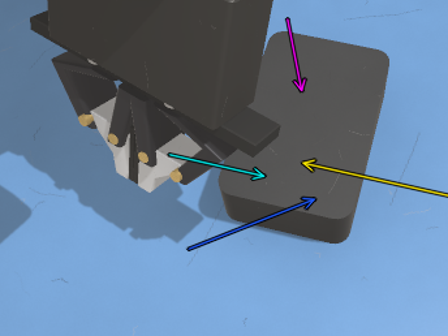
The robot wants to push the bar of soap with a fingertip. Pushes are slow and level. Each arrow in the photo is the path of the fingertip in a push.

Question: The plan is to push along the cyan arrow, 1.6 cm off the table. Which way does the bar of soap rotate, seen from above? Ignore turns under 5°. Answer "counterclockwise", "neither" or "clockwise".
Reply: counterclockwise
